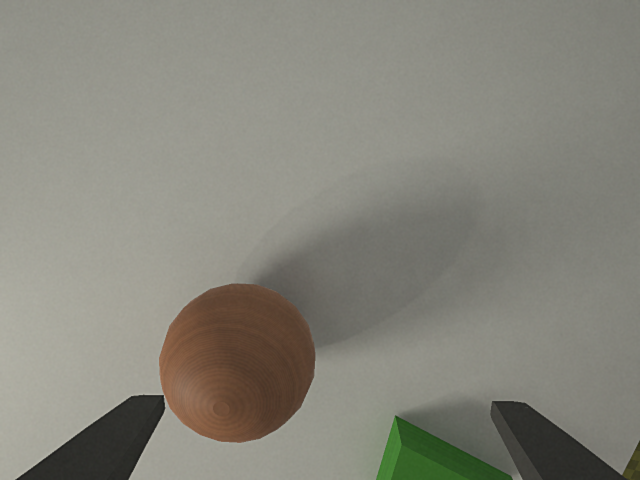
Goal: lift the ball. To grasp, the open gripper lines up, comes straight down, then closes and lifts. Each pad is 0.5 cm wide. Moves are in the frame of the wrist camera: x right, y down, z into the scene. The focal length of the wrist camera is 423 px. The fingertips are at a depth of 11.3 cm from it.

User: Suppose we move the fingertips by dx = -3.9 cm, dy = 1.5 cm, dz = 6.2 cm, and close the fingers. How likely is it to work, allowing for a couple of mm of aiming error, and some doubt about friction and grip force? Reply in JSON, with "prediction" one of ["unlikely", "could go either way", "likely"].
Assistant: {"prediction": "could go either way"}

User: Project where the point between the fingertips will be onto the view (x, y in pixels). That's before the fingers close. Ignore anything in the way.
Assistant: [231, 381]
